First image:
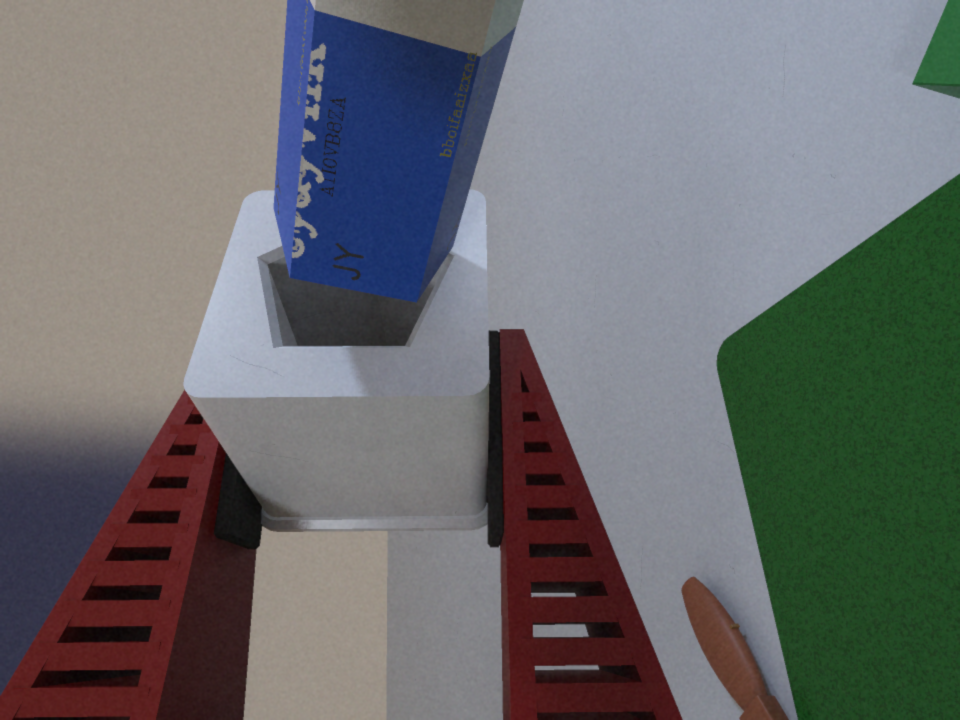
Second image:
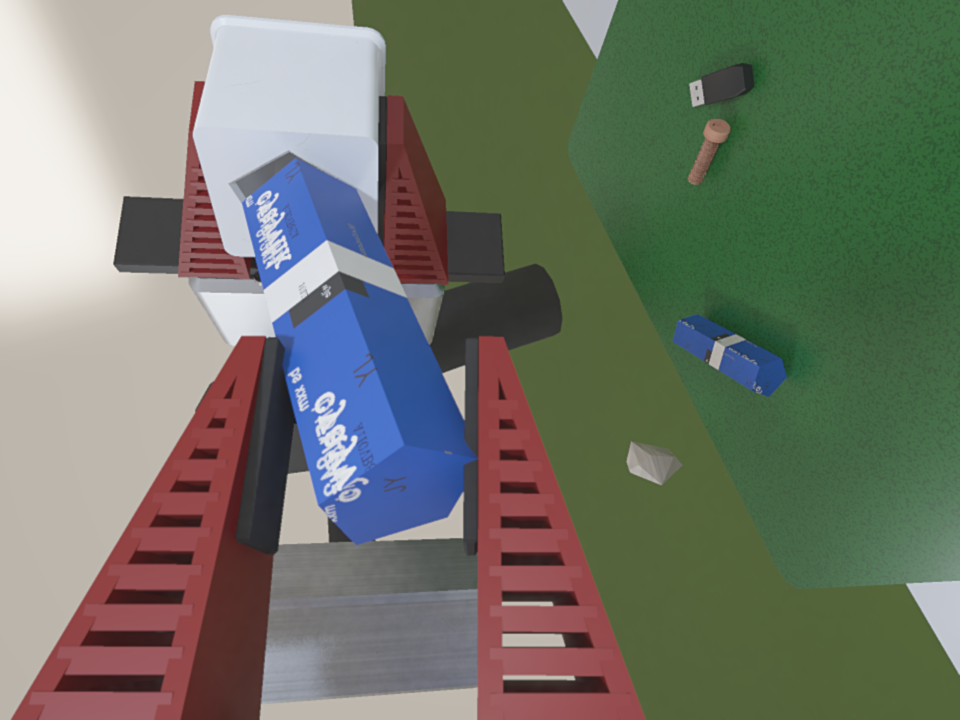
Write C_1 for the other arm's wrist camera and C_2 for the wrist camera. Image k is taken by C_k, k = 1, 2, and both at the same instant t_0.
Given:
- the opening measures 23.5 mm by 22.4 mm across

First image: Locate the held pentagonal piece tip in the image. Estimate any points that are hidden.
[363, 243]

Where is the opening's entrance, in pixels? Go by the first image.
[352, 279]

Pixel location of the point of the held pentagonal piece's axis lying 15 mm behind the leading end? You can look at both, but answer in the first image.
[383, 127]

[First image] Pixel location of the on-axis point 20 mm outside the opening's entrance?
[320, 142]

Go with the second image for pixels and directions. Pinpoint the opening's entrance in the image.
[295, 201]

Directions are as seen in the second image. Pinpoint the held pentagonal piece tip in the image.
[302, 211]

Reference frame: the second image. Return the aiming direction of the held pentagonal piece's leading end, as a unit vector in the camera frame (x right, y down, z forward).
[-0.37, -0.70, 0.62]

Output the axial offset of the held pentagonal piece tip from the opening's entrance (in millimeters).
4.5

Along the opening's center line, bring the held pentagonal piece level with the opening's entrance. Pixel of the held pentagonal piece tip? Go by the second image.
[303, 195]

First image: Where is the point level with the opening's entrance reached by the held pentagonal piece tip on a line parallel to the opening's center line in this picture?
[368, 269]

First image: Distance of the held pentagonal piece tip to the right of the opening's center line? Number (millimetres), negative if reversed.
2.3

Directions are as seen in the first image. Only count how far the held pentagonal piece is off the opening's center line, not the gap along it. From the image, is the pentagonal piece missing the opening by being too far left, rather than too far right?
No

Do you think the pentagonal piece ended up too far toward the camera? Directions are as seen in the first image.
No

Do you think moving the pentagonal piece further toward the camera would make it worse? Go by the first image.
No

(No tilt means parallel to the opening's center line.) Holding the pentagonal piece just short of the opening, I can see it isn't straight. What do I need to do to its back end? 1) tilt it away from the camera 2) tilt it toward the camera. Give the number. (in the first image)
2

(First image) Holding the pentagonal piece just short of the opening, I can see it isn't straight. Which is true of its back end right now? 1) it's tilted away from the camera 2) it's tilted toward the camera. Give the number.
1

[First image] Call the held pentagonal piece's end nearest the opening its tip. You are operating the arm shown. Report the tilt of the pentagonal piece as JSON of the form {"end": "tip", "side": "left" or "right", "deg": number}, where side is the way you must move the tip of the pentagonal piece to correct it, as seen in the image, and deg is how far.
{"end": "tip", "side": "right", "deg": 18}

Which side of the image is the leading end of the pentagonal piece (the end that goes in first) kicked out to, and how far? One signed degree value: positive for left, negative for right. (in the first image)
18°

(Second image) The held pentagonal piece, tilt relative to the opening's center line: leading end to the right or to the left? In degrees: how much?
14 deg left

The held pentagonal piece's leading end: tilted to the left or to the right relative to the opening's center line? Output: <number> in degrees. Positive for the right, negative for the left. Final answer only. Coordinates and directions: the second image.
-14

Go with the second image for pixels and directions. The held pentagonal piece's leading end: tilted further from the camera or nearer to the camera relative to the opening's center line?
Further

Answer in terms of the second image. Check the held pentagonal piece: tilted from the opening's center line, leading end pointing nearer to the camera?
No
